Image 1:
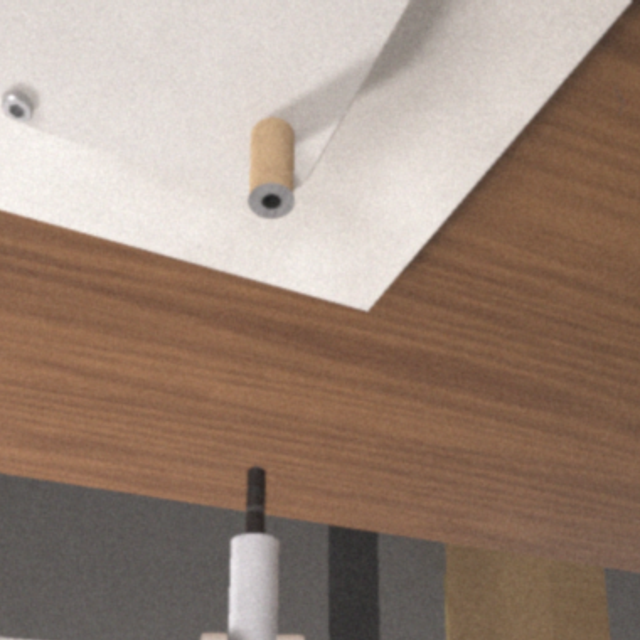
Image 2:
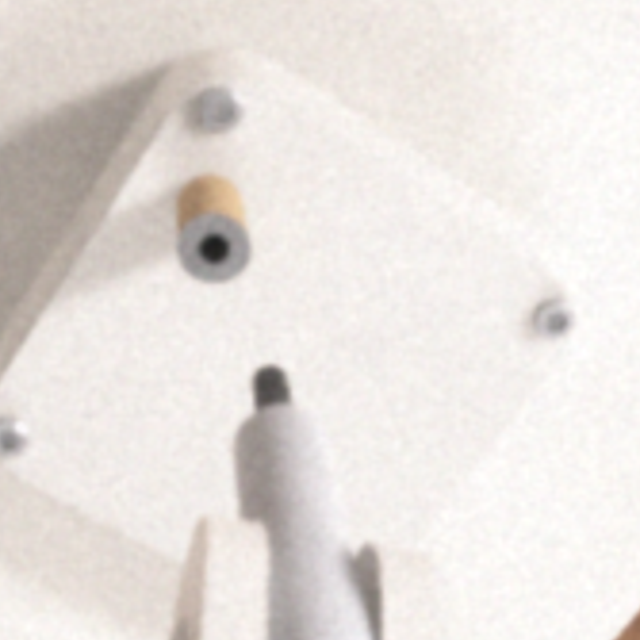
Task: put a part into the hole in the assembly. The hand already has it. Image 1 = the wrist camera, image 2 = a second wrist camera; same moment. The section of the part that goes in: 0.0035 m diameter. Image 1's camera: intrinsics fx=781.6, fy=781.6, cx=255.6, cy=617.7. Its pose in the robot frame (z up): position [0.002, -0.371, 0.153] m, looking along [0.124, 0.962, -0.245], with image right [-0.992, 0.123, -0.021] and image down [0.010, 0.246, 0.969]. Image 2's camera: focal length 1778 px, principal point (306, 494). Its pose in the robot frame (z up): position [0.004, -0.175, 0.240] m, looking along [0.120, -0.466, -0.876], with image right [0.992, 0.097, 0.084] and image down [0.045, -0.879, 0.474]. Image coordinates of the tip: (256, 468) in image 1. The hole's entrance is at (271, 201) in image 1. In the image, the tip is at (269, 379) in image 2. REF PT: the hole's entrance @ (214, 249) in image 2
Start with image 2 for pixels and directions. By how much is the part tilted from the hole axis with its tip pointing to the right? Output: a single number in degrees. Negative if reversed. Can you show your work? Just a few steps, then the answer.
Tip at (269, 379)
30 mm back along its center line: (295, 542)
If it were straight, that would be at (295, 542)
The difference has a component of 0.0 px to the right
At about 13.05 px/mm, that's 0.0 / 13.05 = 0.0 mm
Its tail end leans asin(0.0 / 30) = 0° that way
Final answer: 0
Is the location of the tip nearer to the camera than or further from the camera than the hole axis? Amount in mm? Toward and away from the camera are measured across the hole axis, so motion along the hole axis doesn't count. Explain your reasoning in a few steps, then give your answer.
Image 2: tip at (269, 379), hole at (214, 249)
Image 1: tip at (256, 468), hole at (271, 201)
Let g be the gap along the axis, d the offset away from image 2's camera, and s the offset to the right in image 2
s ≈ 3.9 mm
In image 2 it looks 12.3 mm out along the axis: 0.35 g + 0.94 d - 0.02 s = 12.3
In image 1 it looks 42.8 mm out along the axis: 0.74 g - 0.64 d + 0.21 s = 42.8
Solving: g = 51.5 mm, d = -6.0 mm
Final answer: nearer, 6.0 mm
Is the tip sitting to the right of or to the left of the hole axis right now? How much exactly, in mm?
right, 3.9 mm
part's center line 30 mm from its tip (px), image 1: (253, 630)
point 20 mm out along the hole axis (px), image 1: (269, 293)
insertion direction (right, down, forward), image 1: [0.02, -0.97, 0.24]
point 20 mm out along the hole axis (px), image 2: (221, 314)
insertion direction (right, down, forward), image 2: [-0.08, -0.47, 0.88]
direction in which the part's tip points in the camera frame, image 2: [-0.08, -0.47, 0.88]
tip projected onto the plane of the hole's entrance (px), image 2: (240, 195)
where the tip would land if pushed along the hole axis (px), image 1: (262, 228)
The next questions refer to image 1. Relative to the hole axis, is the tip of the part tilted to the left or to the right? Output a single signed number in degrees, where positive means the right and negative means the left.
0
